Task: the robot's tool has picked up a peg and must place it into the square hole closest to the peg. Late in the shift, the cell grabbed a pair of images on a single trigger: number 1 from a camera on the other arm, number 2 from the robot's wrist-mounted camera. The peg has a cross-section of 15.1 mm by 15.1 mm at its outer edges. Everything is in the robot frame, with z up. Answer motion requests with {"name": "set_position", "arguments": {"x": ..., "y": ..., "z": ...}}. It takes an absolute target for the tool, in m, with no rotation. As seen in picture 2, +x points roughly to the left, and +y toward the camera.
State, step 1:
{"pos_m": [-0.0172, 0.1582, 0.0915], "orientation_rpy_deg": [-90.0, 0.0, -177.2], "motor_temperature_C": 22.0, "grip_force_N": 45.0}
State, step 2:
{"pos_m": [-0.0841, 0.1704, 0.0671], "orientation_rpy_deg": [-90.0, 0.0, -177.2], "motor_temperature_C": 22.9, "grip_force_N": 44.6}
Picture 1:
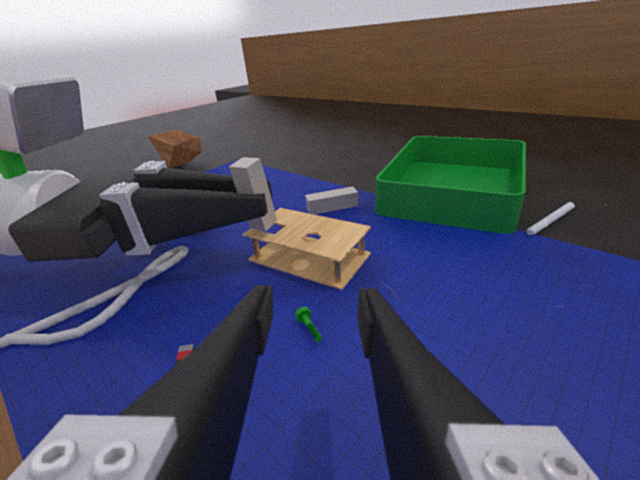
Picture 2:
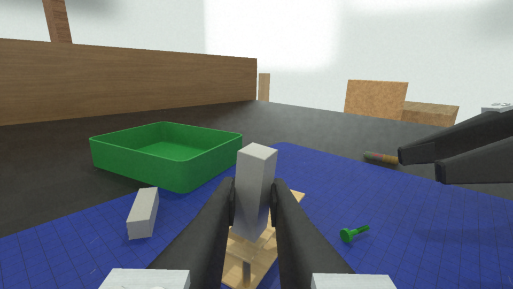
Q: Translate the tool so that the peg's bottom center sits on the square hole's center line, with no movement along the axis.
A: {"name": "set_position", "arguments": {"x": -0.0784, "y": 0.1653, "z": 0.0671}}

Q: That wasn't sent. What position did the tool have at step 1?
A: [-0.0172, 0.1582, 0.0915]
